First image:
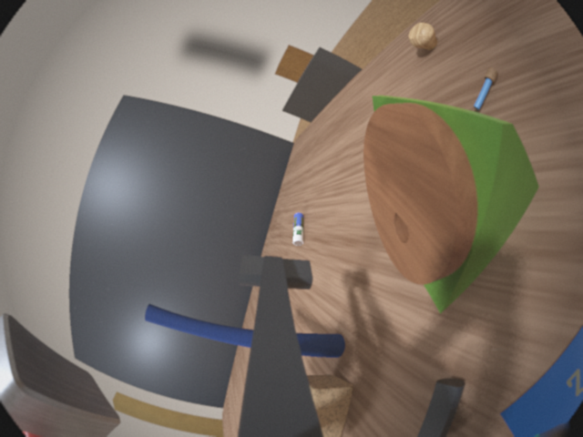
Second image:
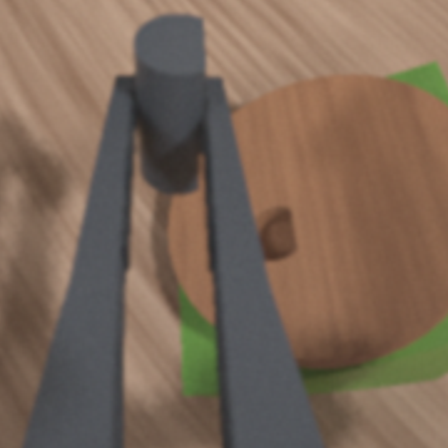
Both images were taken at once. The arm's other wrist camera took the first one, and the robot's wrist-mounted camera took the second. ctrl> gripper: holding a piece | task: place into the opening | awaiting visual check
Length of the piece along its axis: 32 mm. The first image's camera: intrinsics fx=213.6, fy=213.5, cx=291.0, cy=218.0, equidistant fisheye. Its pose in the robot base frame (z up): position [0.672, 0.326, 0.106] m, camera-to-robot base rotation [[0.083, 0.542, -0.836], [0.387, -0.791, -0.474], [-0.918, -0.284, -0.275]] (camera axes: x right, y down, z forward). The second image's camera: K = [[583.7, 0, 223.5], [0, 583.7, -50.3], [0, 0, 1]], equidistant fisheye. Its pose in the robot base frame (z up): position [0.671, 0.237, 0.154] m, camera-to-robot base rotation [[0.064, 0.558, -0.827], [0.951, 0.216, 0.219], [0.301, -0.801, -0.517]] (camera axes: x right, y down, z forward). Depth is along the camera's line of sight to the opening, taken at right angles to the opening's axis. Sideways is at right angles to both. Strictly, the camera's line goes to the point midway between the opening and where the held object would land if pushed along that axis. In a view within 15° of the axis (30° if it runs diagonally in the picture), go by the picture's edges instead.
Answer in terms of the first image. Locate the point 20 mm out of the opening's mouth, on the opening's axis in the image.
(365, 237)
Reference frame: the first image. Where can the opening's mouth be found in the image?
(400, 227)
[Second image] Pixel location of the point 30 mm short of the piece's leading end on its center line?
(178, 52)
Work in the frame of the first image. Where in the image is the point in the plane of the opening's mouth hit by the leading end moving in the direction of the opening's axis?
(405, 249)
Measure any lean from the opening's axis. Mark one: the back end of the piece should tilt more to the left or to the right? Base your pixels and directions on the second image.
left
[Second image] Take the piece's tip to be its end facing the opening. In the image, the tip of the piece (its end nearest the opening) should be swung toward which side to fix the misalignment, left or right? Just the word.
right
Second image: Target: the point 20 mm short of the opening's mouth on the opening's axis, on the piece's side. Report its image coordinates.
(254, 197)
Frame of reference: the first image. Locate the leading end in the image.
(309, 274)
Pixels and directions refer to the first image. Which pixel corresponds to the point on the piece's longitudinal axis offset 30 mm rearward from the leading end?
(245, 270)
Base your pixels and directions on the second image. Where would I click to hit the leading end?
(176, 165)
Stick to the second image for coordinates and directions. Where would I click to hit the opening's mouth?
(274, 233)
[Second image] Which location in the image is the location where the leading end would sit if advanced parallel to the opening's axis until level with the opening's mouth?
(246, 265)
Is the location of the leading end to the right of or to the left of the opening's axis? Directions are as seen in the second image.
left
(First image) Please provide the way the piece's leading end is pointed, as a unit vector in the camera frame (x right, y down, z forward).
[0.98, 0.10, 0.14]
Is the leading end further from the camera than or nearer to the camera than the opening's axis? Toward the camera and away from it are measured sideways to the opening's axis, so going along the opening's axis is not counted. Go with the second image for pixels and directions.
nearer
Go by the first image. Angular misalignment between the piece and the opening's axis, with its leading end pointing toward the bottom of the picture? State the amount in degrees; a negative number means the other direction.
15.5
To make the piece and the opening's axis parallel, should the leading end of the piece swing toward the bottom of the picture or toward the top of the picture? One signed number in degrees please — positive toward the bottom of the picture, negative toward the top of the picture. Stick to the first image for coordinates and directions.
-15.5
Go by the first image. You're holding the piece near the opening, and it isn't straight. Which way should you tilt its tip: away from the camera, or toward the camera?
toward
